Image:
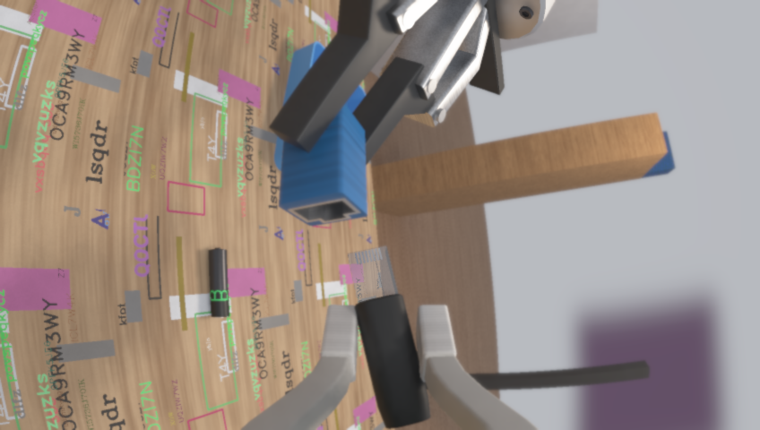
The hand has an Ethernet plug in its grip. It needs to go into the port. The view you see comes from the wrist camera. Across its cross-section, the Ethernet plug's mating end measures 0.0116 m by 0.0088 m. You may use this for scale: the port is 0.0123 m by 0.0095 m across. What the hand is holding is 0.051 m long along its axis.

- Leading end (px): (366, 252)
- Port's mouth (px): (324, 211)
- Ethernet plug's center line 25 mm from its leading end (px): (386, 334)
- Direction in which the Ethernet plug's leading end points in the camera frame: [-0.23, -0.91, 0.36]
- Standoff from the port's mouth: 1.2 mm
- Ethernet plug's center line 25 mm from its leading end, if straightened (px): (370, 336)
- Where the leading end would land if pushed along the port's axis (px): (366, 248)
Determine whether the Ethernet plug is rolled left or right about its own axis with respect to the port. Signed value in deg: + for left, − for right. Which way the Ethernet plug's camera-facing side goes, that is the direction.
-22
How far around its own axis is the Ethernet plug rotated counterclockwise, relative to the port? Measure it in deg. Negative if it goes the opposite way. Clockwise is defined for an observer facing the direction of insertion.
-22
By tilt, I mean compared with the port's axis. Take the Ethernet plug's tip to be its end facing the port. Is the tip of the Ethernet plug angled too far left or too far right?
Too far left
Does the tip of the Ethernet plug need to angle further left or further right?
Further right
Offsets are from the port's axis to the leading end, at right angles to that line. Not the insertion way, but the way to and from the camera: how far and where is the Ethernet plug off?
30.2 mm too far from the camera
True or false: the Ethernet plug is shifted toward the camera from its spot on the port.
False
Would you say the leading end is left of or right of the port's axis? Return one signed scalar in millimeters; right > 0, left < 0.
10.7
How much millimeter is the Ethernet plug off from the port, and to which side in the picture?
10.7 mm to the right
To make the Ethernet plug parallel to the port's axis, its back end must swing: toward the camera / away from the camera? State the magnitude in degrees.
Away, 1 degree
